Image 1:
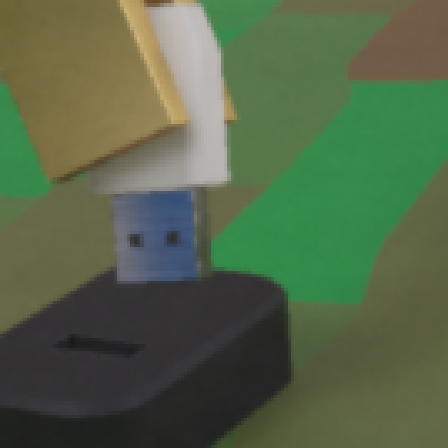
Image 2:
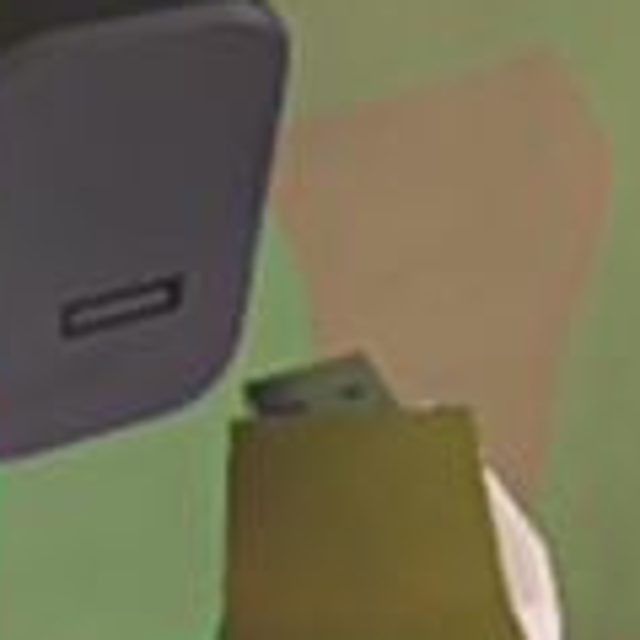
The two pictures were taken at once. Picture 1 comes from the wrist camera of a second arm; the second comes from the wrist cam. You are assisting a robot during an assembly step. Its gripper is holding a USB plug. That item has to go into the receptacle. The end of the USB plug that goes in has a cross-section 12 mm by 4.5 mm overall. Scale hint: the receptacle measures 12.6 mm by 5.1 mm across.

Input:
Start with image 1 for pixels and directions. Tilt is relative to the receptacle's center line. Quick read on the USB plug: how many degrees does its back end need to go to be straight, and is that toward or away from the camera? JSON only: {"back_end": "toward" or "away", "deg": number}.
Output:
{"back_end": "toward", "deg": 17}
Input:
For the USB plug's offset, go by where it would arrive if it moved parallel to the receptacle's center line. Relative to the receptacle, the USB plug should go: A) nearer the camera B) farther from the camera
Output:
B
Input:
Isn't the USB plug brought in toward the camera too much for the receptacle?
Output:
Yes
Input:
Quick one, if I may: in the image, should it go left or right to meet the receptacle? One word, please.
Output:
left
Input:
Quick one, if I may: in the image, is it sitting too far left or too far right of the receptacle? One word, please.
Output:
right
